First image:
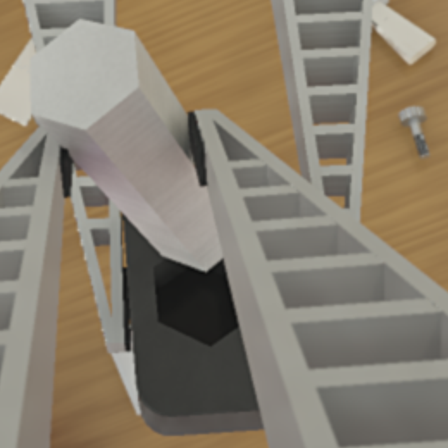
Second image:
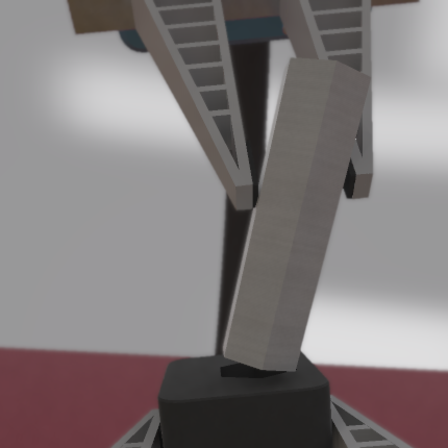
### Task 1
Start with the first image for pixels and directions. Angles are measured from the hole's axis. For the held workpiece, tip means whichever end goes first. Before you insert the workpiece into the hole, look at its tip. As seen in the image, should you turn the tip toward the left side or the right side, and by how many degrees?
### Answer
The left side, 17 degrees
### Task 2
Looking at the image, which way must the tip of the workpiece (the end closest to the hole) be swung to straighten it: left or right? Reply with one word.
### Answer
left
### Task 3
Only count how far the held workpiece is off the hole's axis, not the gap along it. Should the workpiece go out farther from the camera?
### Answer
No
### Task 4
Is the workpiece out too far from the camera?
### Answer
Yes
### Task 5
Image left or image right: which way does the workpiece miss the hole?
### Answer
Image left
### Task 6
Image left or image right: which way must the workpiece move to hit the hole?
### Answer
Image right
